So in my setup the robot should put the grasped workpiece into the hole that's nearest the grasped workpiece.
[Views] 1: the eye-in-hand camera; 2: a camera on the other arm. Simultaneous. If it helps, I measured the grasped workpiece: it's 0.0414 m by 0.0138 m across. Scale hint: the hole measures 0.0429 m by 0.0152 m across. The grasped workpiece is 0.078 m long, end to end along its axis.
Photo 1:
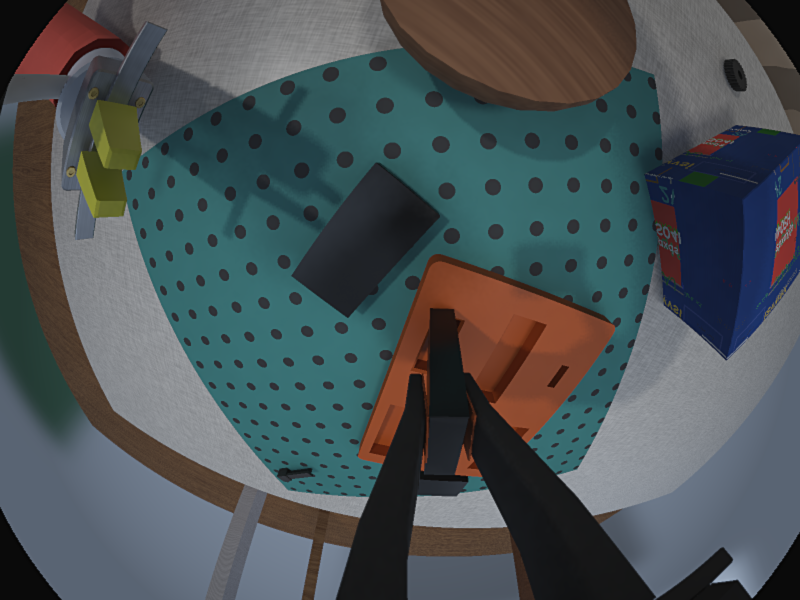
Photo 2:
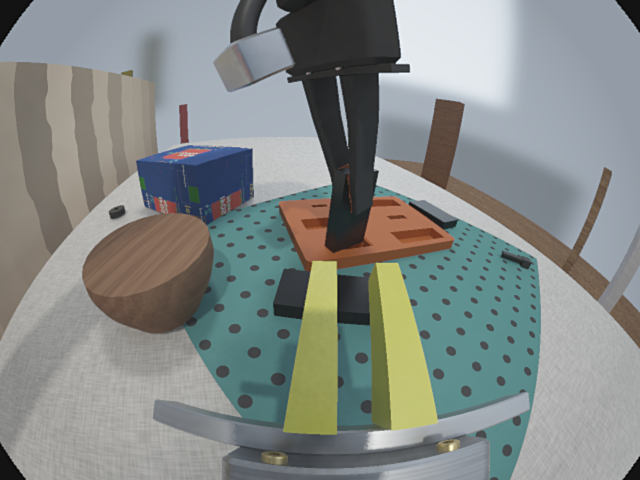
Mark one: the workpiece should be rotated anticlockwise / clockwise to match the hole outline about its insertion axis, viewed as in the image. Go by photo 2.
clockwise

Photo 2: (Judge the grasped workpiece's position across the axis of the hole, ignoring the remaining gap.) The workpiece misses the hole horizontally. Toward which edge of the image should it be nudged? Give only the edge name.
right

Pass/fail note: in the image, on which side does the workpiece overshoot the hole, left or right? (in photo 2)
Left

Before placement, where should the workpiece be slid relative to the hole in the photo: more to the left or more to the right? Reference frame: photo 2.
It should be slid more to the right.

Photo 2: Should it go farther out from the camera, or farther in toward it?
Farther out from the camera, 4.0 mm.

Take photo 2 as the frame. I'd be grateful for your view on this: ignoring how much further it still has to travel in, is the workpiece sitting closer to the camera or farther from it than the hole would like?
closer

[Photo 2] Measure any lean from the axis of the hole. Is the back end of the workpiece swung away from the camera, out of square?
No
